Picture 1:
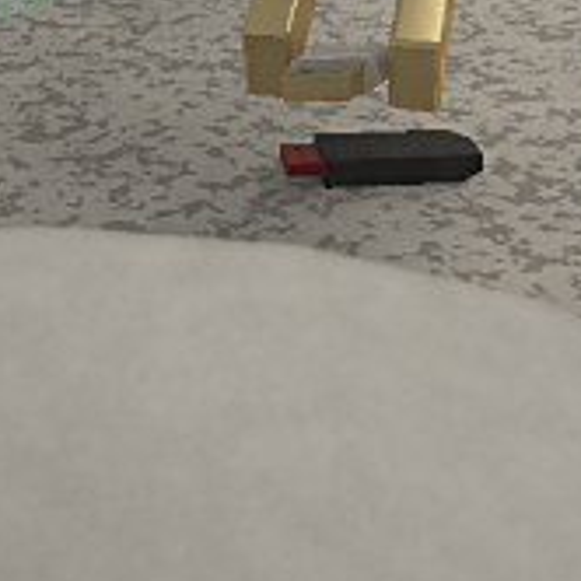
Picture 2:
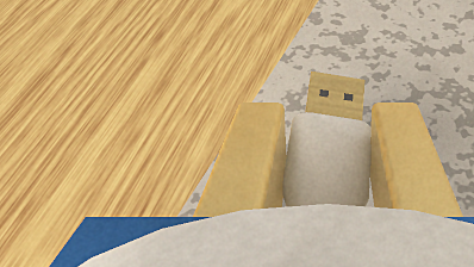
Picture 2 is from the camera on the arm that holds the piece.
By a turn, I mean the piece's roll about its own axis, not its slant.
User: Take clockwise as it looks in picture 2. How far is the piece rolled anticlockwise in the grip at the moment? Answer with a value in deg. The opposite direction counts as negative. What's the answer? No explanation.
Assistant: -8
